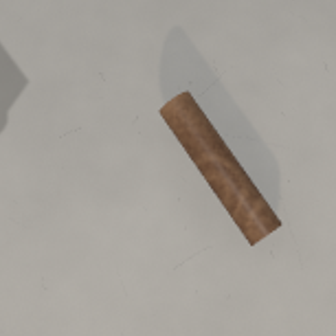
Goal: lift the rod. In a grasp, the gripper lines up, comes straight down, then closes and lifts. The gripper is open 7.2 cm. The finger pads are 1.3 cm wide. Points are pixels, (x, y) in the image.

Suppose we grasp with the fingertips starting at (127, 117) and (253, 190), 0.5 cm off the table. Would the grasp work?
No.
